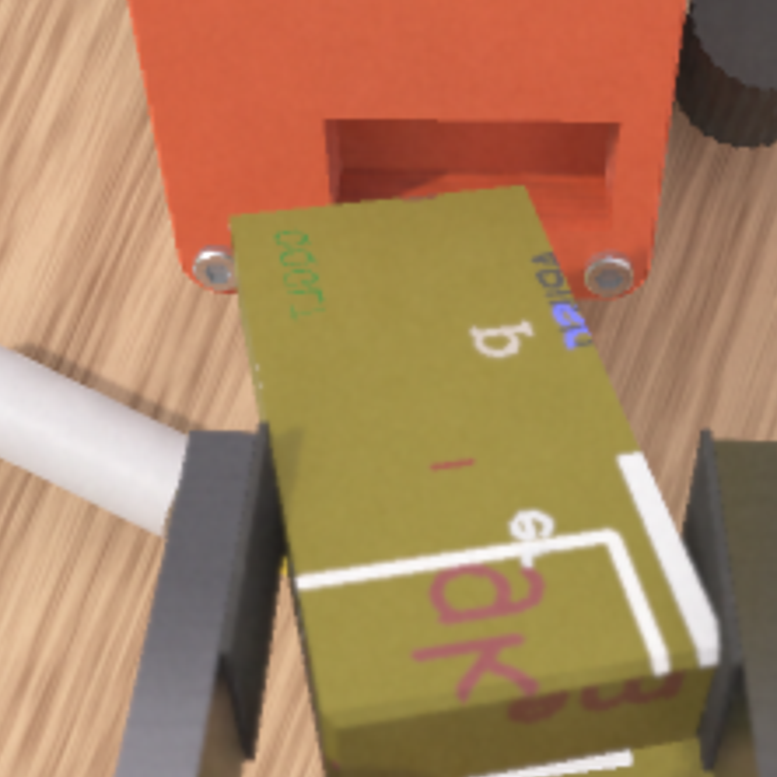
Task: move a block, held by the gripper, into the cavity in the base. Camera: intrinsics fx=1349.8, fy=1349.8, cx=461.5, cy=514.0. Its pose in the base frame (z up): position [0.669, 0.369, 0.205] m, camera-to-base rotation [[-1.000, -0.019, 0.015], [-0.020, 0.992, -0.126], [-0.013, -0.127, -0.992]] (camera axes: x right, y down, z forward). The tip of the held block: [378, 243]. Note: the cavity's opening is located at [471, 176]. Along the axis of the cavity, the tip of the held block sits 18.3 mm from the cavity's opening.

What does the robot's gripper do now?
Tilt the block's tail end 14.1 degrees left, pivoting on its leading end. Twist it 2.0 degrees counterclockwise, as seen from its tail end. Move the block 10.3 mm right and 3.0 mm farther from the camera. Then guide it straight in.
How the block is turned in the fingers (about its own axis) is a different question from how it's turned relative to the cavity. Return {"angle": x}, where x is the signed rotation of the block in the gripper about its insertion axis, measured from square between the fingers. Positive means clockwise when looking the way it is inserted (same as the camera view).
{"angle": 2.0}
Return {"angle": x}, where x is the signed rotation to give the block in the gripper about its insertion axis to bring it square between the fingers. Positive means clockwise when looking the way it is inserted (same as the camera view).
{"angle": -2.0}
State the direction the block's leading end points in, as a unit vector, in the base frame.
[0.25, -0.80, -0.55]
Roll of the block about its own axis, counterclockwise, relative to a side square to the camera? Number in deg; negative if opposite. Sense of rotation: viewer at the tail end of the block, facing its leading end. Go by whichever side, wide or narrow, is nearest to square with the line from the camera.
-13.0
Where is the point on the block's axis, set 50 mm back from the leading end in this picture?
[481, 586]
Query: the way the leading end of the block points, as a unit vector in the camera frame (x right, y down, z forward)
[-0.22, -0.73, 0.65]
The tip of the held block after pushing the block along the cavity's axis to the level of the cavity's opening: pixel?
[388, 149]
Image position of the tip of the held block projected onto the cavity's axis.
[468, 271]
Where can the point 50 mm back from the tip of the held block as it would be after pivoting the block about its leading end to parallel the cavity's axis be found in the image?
[341, 600]
